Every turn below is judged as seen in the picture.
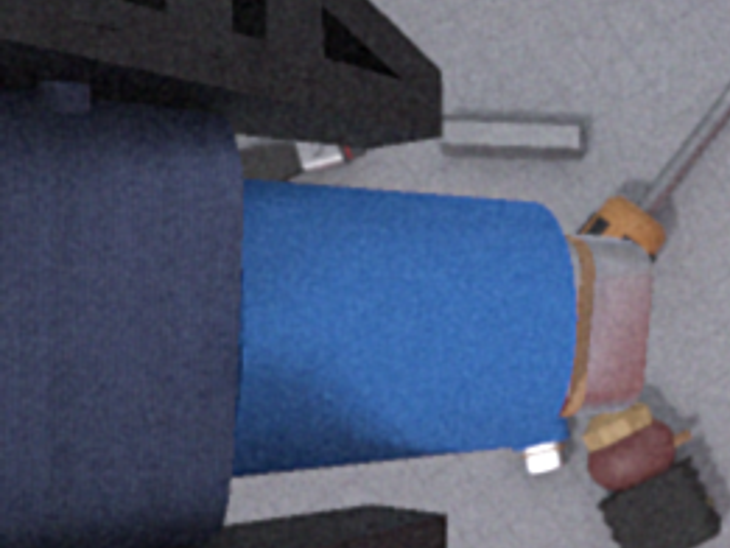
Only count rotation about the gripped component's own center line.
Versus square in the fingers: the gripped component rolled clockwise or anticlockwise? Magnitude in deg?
clockwise, 10°
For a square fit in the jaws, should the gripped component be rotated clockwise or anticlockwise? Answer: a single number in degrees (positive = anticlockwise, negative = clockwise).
10
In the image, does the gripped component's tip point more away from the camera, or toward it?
away
